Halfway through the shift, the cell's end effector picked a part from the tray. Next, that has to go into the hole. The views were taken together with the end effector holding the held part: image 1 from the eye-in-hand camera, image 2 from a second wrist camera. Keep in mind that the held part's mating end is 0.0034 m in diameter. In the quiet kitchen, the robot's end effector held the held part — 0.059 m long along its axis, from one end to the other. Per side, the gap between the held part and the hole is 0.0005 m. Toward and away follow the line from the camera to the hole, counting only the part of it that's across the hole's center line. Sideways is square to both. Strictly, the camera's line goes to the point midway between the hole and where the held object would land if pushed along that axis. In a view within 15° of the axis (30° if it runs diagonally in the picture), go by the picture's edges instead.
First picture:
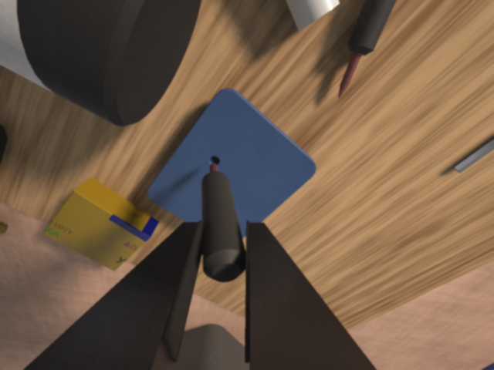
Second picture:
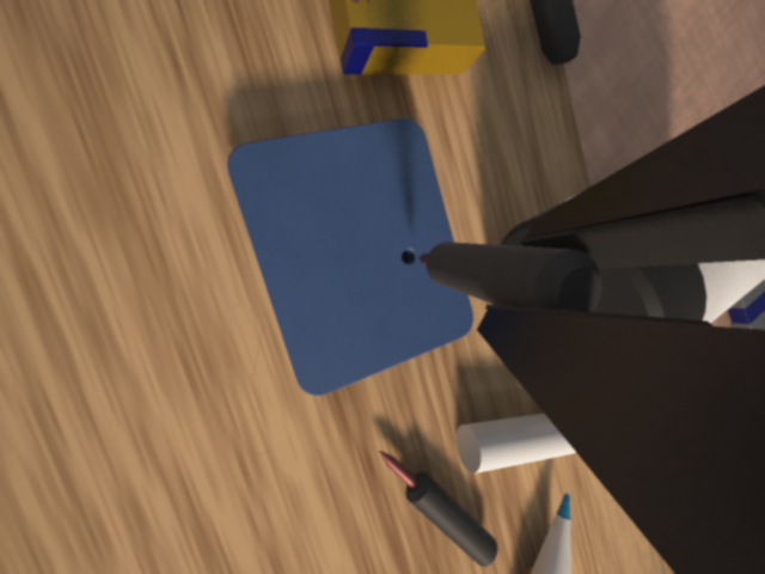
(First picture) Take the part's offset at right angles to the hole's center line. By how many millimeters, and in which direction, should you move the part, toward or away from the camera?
1.3 mm away from the camera
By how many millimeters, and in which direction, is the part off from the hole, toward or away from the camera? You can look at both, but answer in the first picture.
1.3 mm toward the camera
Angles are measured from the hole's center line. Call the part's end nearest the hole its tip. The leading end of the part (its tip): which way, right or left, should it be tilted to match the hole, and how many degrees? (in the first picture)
Right, 10°
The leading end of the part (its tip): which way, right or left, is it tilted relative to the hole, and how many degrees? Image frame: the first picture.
Left, 10°
